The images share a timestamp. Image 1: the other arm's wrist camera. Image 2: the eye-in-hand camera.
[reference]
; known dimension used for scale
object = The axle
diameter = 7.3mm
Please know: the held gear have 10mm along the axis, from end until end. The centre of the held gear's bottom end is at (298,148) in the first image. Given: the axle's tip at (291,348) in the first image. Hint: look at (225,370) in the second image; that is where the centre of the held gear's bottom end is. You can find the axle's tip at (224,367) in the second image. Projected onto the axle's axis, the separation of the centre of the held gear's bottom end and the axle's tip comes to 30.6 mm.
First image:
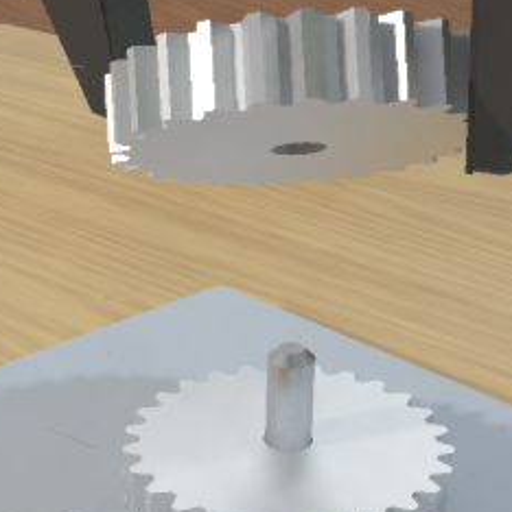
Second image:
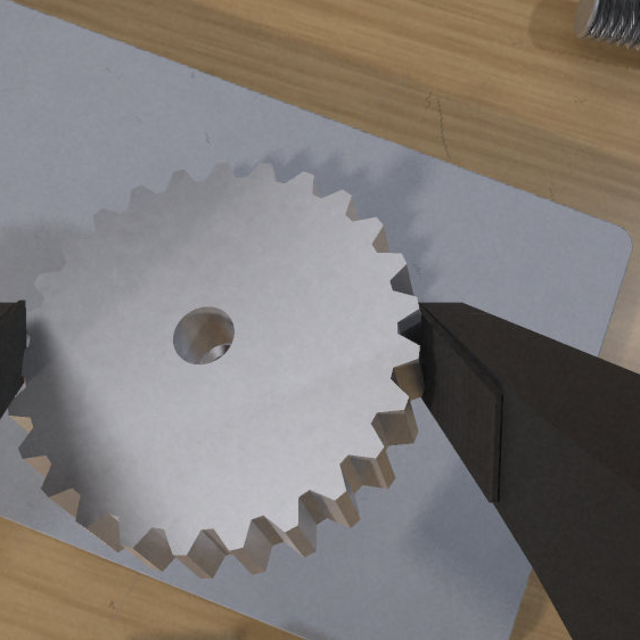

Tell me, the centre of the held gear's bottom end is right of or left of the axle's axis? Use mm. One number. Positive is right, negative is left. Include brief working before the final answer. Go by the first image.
Leading end at (298,148), axle at (291,348)
Gap along the axis ≈ 30.6 mm
Pushed straight on, it lands at (290,348)
Its miss has a component of 0.9 px left
Scale that way ≈ 6.67 px/mm
Offset = 0.9 / 6.67 = 0.1 mm
Final answer: -0.1

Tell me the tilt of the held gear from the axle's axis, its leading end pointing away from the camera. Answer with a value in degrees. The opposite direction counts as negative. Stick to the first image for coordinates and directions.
-29

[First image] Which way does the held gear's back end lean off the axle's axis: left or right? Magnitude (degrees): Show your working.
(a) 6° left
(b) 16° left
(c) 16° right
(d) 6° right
Leading end at (298,148)
10 mm back along its center line: (294,76)
If it were straight, that would be at (301,75)
The difference has a component of 7.1 px left
At about 7.42 px/mm, that's 7.1 / 7.42 = 1.0 mm
Its back end leans asin(1.0 / 10) = 6° that way, so its leading end points right
Final answer: a
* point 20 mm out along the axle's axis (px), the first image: (296,221)
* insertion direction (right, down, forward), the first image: [-0.02, 0.87, 0.49]
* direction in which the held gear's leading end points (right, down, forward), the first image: [0.06, 1.00, 0.00]
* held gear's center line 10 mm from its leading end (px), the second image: (204,336)
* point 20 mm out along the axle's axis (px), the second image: (225,368)
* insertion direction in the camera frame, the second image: [0.00, 0.16, 0.99]
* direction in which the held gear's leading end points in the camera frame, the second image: [0.27, 0.55, 0.79]
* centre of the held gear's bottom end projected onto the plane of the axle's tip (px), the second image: (224,368)
